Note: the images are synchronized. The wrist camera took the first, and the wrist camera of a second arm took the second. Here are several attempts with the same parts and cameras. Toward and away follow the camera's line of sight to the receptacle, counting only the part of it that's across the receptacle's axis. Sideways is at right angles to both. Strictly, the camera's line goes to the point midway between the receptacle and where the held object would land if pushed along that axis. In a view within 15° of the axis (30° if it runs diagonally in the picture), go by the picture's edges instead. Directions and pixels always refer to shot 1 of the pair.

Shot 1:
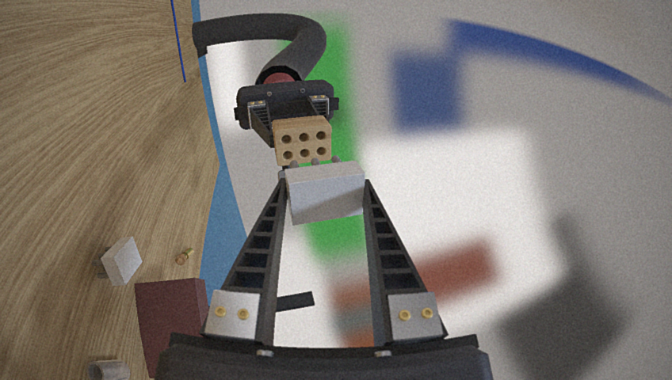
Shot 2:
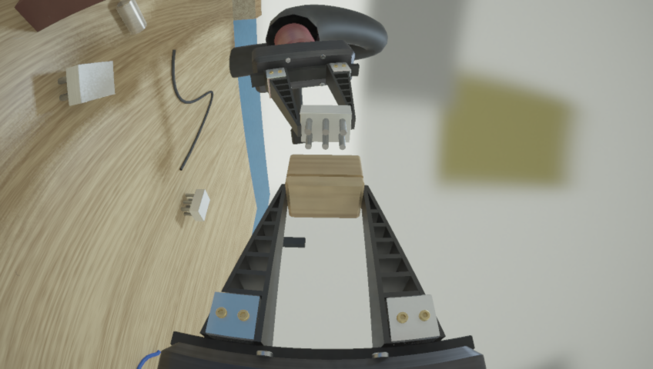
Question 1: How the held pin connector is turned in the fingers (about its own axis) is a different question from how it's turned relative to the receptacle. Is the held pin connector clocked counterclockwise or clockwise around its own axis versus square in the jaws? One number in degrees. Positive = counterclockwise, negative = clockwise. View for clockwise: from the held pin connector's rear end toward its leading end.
+1.5

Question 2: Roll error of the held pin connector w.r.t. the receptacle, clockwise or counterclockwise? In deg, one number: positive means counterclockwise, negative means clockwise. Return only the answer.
0.0

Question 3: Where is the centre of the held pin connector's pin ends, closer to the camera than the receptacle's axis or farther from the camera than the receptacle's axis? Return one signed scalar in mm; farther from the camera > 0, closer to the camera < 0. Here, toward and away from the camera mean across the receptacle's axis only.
0.0
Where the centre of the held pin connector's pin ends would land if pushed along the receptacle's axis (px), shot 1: [304, 145]
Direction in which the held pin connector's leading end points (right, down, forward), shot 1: [-0.27, -0.53, 0.81]

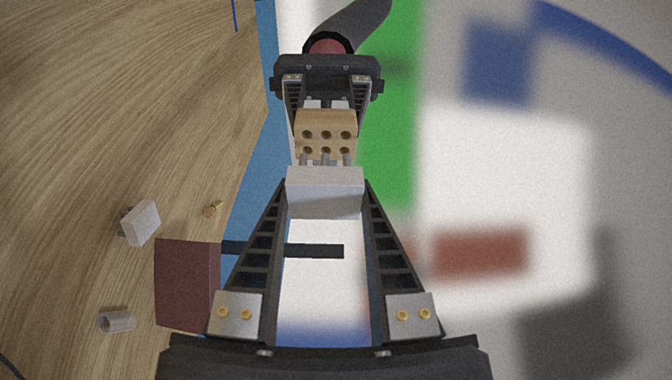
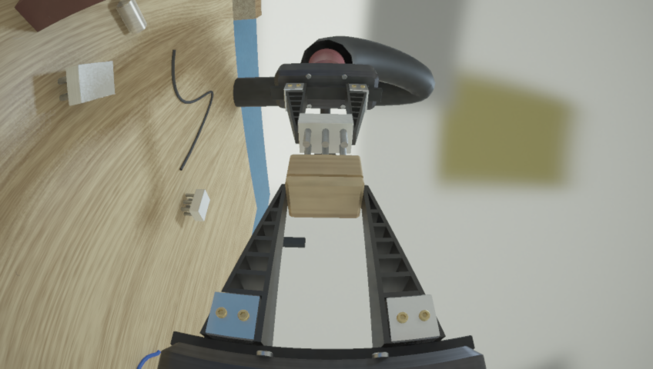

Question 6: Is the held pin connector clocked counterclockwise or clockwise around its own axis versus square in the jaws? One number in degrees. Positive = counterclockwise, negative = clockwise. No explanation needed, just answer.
0.0

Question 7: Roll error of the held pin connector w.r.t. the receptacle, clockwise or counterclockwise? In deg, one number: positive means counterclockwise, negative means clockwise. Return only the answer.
0.0

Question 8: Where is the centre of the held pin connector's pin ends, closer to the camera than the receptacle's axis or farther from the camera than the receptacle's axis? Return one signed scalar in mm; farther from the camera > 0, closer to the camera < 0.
0.0
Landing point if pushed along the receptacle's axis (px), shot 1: [325, 143]
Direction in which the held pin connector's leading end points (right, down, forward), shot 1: [-0.02, -0.70, 0.72]

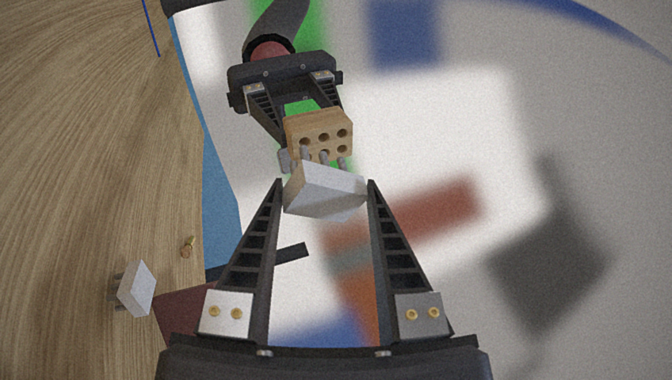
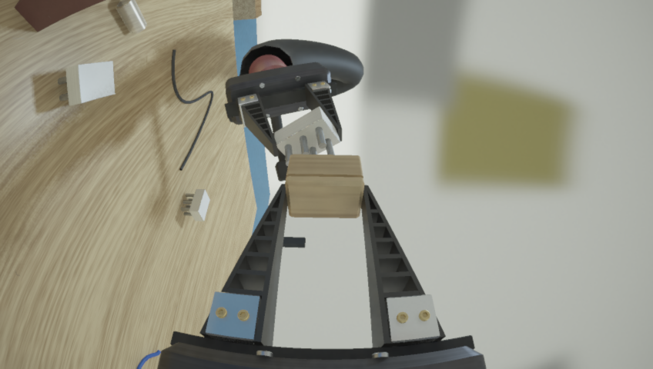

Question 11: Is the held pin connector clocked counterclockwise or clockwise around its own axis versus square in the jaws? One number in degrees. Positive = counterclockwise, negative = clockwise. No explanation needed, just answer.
-29.8

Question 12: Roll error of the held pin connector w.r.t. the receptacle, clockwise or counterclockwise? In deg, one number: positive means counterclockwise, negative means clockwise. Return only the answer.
-30.7

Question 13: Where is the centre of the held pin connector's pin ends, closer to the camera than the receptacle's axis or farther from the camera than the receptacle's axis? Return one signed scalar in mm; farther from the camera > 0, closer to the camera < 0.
-4.7
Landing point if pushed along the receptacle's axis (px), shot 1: [309, 147]
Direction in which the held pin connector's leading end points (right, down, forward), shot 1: [-0.21, -0.77, 0.60]
